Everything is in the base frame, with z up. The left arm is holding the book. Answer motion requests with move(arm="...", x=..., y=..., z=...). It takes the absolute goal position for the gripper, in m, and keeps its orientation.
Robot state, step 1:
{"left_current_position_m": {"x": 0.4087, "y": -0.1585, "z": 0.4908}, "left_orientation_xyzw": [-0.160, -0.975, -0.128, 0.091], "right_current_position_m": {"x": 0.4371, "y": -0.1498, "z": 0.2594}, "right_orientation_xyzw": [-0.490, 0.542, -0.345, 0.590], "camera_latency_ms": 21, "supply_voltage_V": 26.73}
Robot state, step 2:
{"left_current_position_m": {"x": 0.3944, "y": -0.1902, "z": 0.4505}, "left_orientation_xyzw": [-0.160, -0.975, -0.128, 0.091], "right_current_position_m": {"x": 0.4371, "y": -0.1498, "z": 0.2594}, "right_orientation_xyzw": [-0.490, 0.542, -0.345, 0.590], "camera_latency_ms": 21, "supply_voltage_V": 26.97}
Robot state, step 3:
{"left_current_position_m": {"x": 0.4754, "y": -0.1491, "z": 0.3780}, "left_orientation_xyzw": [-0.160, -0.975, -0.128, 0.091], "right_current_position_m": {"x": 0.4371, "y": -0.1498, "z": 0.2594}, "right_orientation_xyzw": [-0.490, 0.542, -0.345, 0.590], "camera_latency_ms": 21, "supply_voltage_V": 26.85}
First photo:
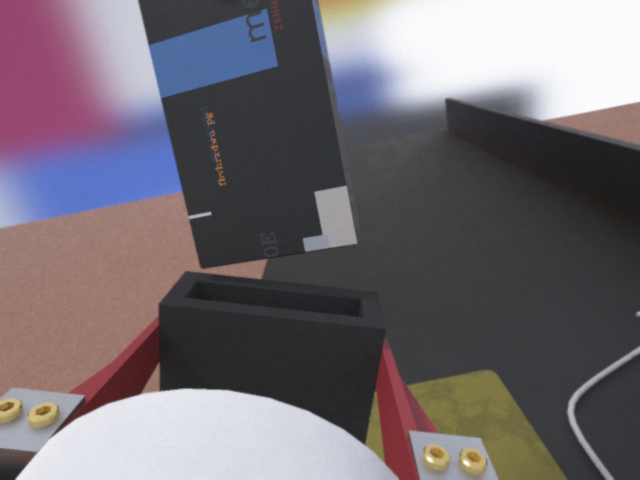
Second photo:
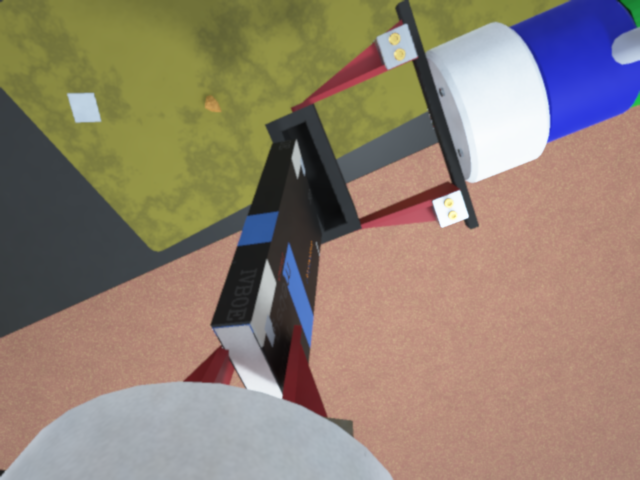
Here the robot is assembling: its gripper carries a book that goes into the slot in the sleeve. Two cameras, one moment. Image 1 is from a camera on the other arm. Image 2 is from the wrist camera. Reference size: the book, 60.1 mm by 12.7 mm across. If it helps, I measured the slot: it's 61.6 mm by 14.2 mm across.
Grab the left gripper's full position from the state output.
{"x": 0.4754, "y": -0.1491, "z": 0.3780}

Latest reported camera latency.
21 ms

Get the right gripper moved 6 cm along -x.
move(arm="right", x=0.3771, y=-0.1498, z=0.2594)
